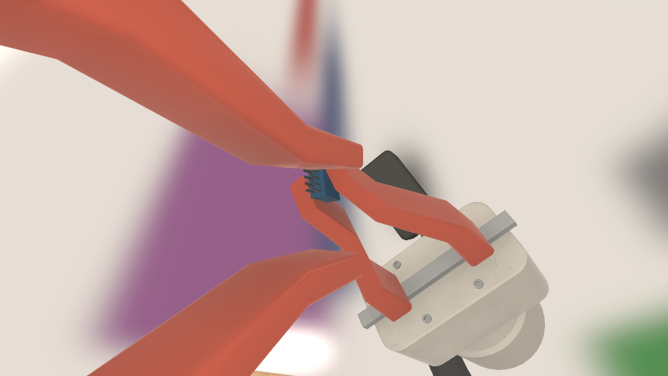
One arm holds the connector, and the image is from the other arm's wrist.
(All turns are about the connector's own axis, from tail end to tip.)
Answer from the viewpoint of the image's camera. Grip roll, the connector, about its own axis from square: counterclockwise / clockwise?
clockwise
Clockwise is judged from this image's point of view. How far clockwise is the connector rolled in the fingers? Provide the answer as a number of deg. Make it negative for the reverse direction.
27
